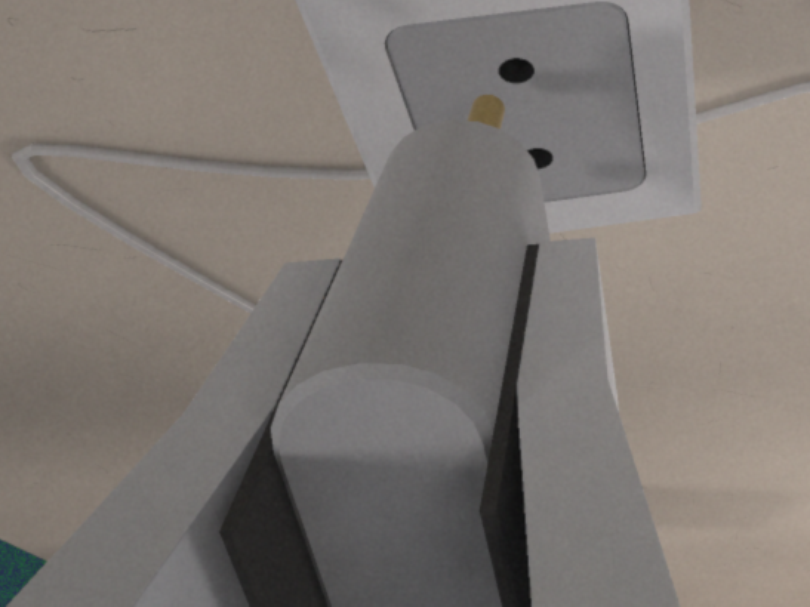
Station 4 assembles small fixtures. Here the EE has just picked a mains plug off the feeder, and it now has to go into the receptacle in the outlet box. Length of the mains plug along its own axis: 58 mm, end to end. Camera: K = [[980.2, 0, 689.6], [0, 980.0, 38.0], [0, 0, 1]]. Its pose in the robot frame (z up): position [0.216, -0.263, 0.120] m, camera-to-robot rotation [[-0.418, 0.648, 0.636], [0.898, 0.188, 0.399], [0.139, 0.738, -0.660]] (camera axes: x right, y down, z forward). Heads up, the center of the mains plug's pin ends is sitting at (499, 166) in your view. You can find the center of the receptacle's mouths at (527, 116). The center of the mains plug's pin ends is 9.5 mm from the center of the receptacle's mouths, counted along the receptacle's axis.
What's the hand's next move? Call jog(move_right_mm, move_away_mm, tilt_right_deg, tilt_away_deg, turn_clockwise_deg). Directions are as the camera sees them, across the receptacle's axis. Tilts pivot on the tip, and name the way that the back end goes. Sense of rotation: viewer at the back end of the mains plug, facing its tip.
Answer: jog(3.9, 0.2, 7, 17, 0)
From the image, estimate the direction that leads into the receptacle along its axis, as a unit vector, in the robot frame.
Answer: [0.08, 0.04, -1.00]
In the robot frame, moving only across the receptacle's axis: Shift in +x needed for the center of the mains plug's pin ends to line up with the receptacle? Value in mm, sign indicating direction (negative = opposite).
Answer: -1.0
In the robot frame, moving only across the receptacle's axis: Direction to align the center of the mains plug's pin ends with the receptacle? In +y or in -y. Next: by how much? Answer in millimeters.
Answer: +y, 3.7 mm
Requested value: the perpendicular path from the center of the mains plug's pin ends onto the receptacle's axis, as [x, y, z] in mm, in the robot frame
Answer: [-1.0, 3.7, 0.1]
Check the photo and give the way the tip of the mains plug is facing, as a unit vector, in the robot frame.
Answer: [0.31, 0.24, -0.92]
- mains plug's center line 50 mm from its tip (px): (426, 463)
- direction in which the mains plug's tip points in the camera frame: [-0.04, -0.43, 0.90]
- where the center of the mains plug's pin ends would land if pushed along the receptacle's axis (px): (500, 116)
